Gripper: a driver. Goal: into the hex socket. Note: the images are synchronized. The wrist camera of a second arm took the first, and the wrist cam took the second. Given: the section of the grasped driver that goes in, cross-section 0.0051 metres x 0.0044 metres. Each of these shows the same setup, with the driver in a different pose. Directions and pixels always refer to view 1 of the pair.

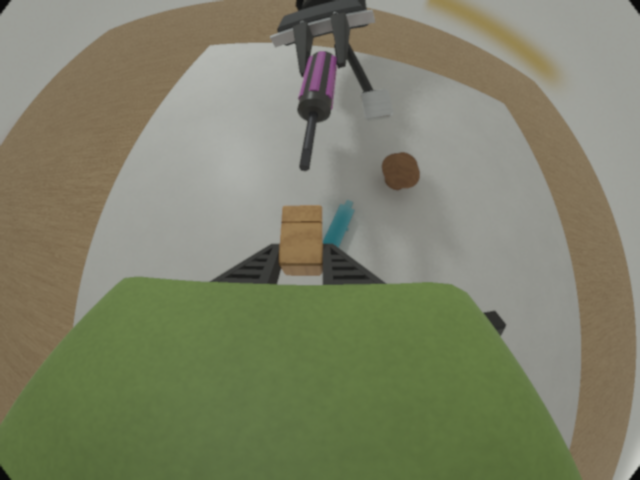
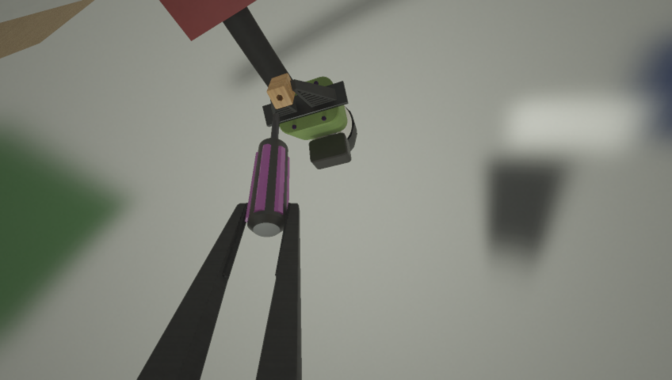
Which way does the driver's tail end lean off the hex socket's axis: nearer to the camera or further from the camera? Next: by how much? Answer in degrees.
nearer, 4°
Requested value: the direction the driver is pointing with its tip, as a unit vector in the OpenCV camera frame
[-0.10, 0.94, -0.32]
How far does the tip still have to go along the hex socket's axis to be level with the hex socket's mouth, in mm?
22.1 mm

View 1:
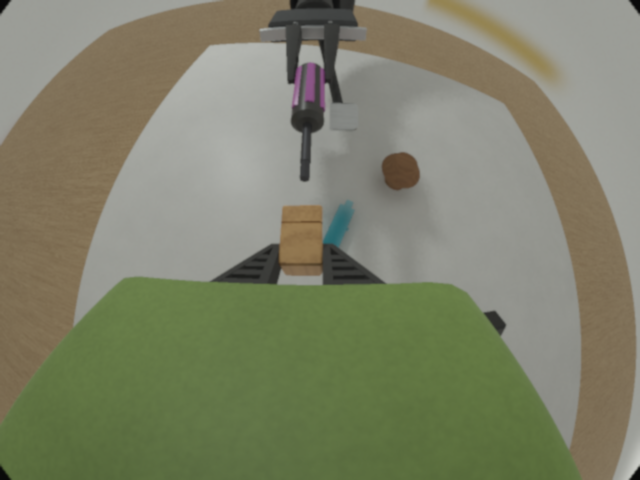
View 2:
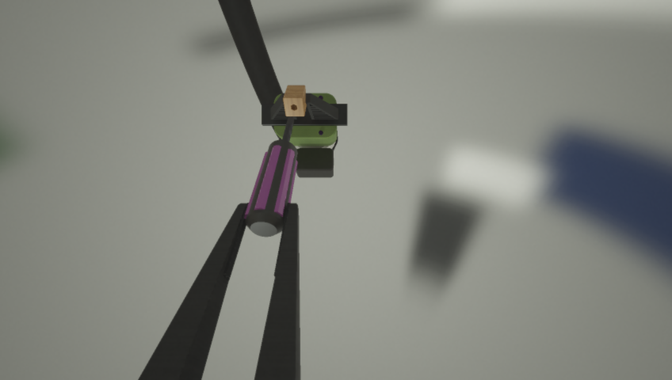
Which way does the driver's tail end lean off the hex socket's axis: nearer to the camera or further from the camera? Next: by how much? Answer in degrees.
0°
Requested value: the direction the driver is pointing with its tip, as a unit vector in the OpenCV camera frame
[0.00, 0.93, -0.38]
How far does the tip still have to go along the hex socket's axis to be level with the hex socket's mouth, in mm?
18.0 mm

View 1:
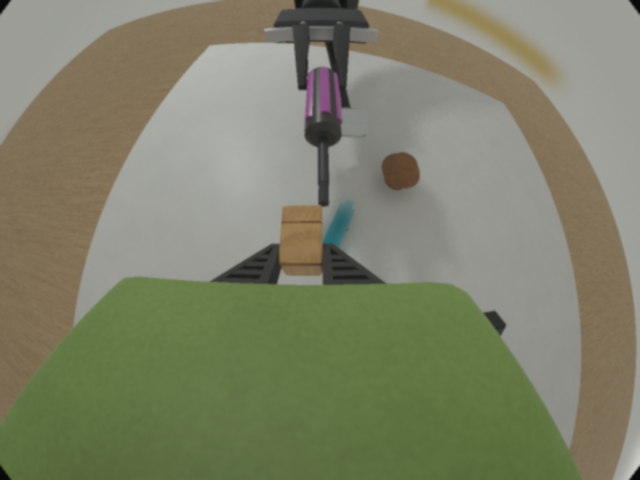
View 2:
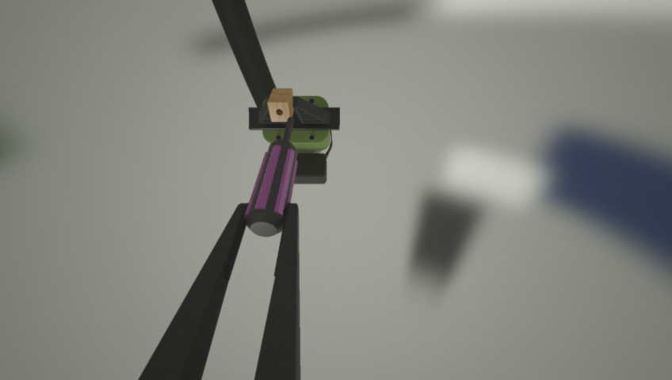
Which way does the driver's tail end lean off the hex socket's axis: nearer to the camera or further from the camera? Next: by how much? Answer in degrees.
0°
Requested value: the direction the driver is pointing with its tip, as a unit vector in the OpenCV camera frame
[0.00, 0.93, -0.38]
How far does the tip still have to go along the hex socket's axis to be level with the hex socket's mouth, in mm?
2.2 mm

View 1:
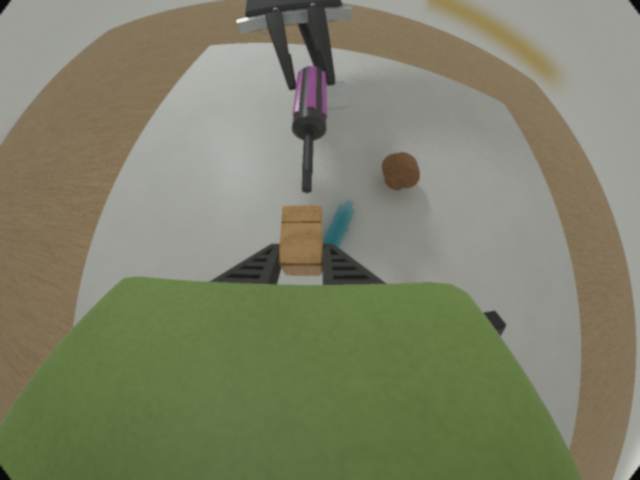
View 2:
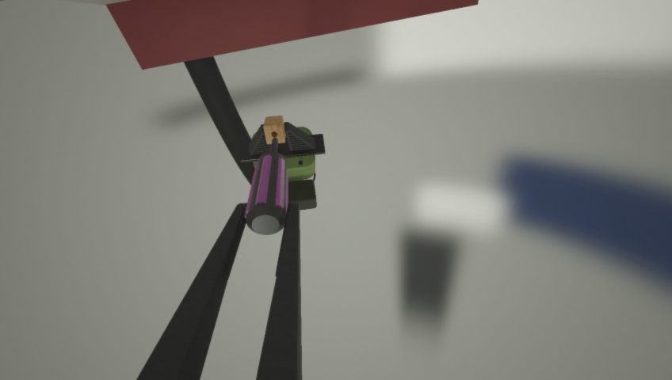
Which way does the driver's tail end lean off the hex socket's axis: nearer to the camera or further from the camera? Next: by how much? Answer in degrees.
0°
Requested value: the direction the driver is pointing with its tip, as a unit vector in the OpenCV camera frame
[0.00, 0.93, -0.38]
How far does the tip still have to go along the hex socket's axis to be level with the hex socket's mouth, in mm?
11.7 mm

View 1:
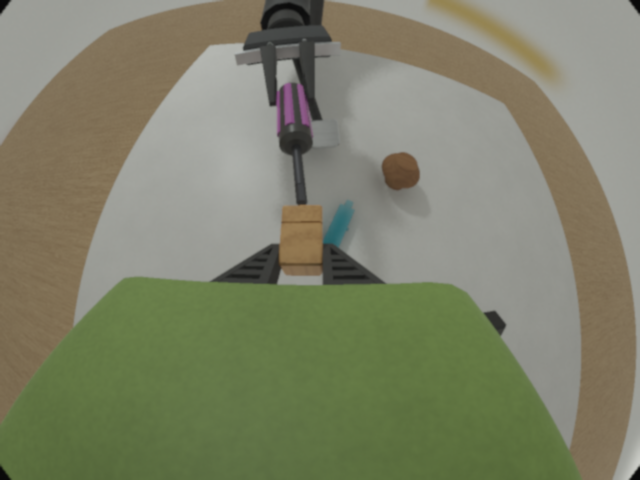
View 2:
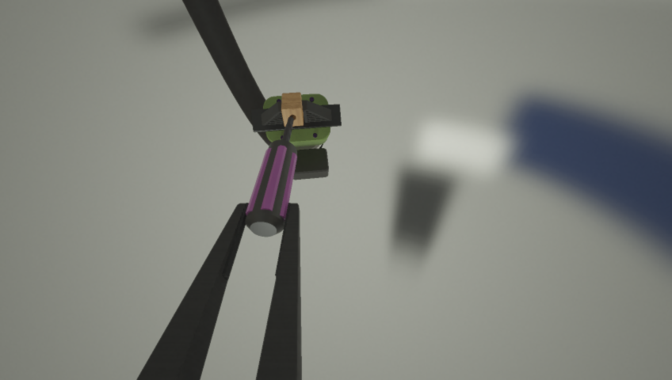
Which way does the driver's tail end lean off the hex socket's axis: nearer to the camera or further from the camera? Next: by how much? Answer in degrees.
further, 5°
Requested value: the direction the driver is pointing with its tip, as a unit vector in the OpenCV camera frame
[0.13, 0.89, -0.44]
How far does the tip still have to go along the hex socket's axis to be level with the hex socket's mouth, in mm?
7.3 mm

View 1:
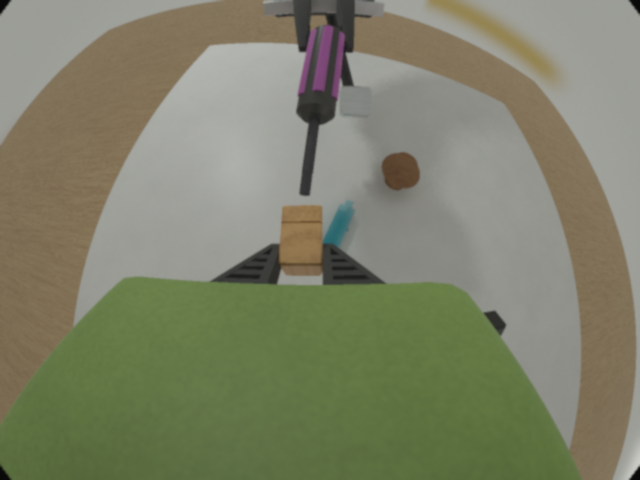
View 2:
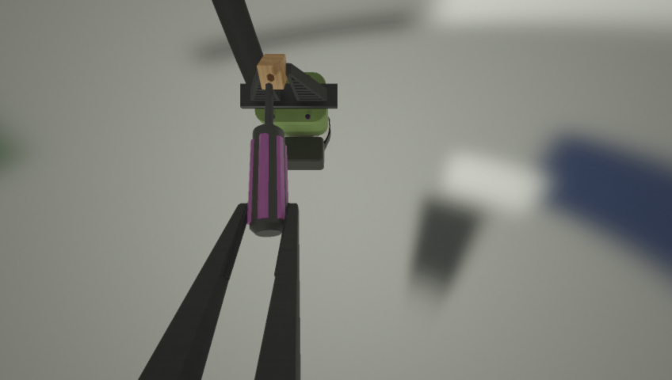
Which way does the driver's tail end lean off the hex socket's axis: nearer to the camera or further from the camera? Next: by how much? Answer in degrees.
nearer, 21°
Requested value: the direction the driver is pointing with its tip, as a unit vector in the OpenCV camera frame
[-0.11, 0.99, -0.03]
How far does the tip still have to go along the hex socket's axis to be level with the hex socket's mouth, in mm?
8.5 mm
